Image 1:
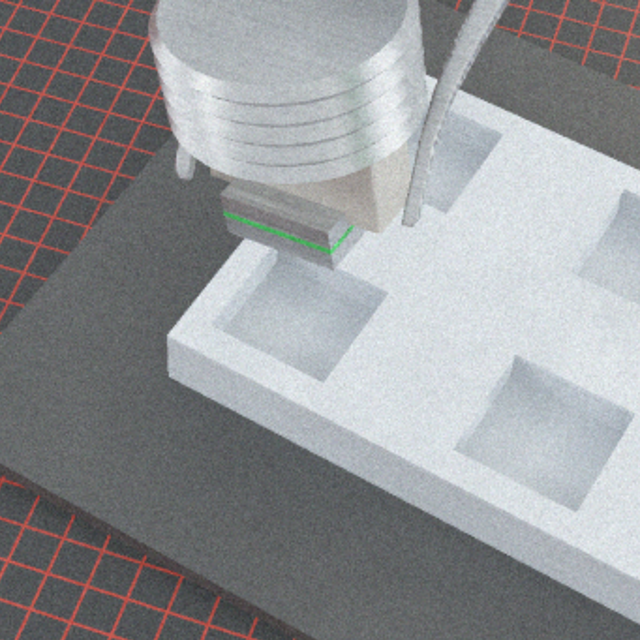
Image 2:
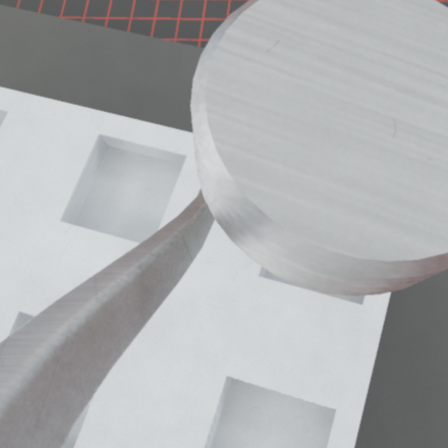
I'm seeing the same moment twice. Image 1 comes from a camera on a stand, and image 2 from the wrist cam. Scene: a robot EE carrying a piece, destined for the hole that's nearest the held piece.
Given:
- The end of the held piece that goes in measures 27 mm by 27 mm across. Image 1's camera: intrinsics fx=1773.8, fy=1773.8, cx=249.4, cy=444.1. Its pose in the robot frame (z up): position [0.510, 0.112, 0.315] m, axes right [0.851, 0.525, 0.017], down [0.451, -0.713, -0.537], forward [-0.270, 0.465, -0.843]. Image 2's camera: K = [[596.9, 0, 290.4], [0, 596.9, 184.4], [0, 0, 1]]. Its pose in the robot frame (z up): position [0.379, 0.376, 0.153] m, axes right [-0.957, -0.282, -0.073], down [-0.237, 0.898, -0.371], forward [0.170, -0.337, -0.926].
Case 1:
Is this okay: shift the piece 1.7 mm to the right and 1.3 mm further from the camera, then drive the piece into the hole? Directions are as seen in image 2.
Not yet. Swing the piece's upper end 11 deg to the left and 5 deg further from the camera, pivoting on its tip. Then make that move, and slide it straight in.
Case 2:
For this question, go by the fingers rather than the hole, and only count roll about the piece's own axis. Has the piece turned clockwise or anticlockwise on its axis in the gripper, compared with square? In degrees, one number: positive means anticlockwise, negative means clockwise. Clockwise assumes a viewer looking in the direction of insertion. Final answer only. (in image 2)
-19
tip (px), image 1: (315, 213)
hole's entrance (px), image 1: (300, 308)
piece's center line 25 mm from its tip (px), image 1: (300, 124)
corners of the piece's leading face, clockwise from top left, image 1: (298, 160), (397, 193), (333, 271), (233, 234)
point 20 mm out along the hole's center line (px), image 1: (303, 254)
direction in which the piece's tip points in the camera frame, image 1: [0.15, 0.63, 0.76]
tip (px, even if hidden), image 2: (314, 206)
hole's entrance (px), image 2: (323, 240)
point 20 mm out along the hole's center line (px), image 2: (322, 217)
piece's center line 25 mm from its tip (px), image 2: (334, 172)
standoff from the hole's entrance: 32.6 mm
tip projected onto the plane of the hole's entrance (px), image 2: (318, 244)
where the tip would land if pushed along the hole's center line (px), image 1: (308, 305)
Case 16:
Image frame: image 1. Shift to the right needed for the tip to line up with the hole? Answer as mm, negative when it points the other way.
-1.9
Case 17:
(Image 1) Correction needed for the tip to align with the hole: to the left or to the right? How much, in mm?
left, 1.9 mm
